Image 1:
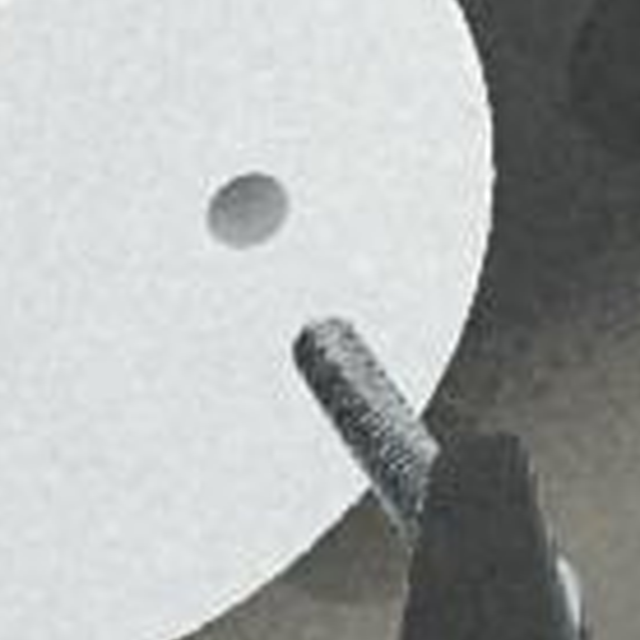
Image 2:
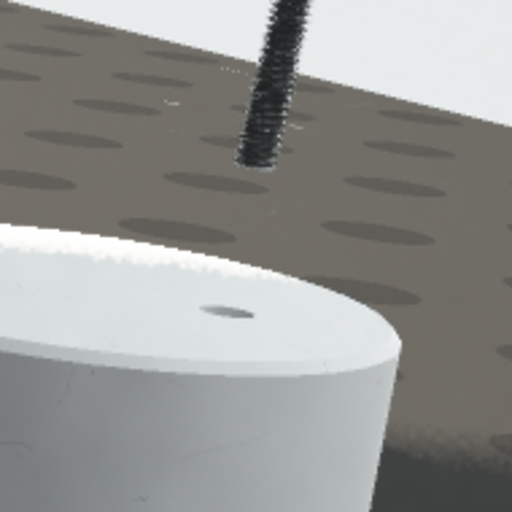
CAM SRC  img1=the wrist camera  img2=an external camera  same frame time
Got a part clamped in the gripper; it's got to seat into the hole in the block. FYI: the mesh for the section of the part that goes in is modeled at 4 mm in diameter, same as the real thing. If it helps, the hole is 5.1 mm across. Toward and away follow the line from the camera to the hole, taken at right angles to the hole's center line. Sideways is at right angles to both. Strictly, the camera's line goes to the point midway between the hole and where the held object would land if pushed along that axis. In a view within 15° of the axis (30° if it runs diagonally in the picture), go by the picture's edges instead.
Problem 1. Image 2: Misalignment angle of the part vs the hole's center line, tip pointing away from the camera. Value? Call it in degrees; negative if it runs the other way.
-1

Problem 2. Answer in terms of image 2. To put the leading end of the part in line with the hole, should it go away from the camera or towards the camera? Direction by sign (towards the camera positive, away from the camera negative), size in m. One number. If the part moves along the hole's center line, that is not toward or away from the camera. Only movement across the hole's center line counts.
-0.0004

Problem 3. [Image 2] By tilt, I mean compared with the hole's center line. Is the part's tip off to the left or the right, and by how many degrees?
The left, 3°

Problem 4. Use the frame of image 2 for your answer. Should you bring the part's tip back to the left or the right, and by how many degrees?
The right, 3°
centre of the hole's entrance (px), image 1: (248, 211)
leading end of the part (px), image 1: (323, 344)
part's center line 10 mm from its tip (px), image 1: (392, 449)
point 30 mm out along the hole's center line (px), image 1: (423, 536)
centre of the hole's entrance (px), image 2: (226, 311)
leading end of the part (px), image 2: (253, 167)
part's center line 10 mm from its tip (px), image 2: (279, 55)
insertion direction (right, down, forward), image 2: [-0.11, 0.94, 0.31]
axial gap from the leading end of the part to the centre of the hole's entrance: 0.0133 m
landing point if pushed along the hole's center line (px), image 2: (228, 312)
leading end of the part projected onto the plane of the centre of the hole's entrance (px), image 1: (252, 214)
